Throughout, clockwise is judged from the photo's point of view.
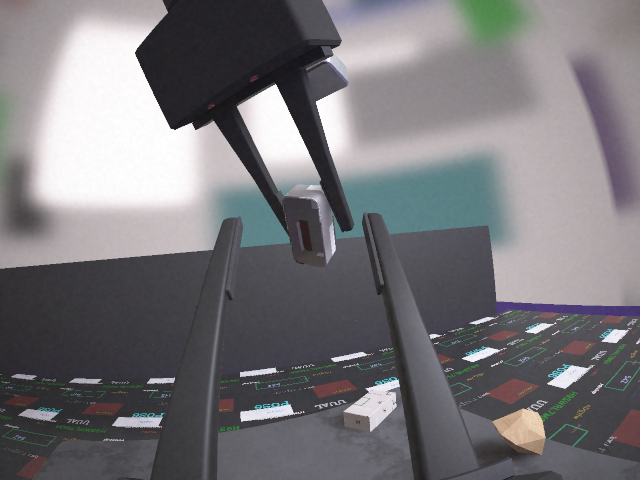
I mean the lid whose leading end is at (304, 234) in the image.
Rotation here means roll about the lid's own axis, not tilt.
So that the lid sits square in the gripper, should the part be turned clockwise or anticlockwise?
anticlockwise
